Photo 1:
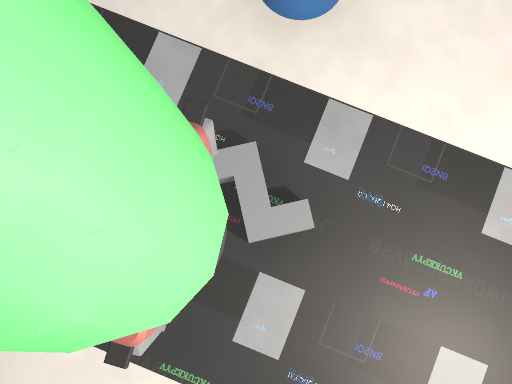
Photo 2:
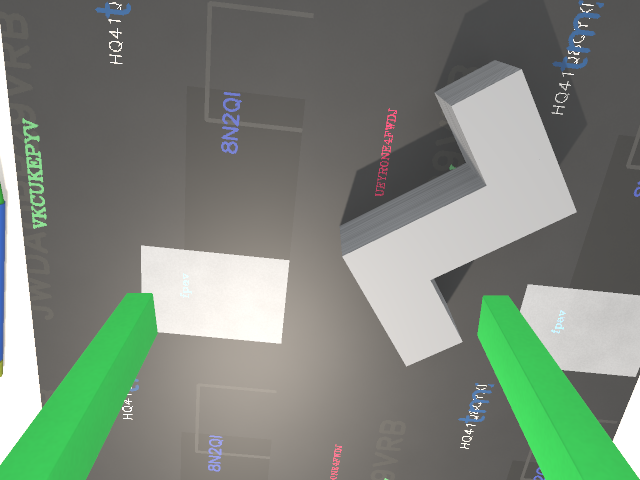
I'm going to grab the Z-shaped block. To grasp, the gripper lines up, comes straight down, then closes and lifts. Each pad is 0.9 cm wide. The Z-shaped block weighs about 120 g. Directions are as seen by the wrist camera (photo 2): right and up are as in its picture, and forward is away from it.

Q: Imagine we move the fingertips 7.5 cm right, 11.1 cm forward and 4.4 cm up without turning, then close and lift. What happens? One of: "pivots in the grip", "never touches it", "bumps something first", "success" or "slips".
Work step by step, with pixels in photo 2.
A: Open fingertips: (427, 166) and (588, 167)
Their height above the table: 2.1 cm
Way in: clear.
The fingers overlap it by 1.2 cm from their tips.
Width at the pads: 3.5 cm
Once gripped, the pads press on it about 20° from head-on.
Weight: about 120 g
Center of mass: (448, 219), 3.1 cm horizontally from the middle of where it's gripped
The pads can hold that.
Answer: success
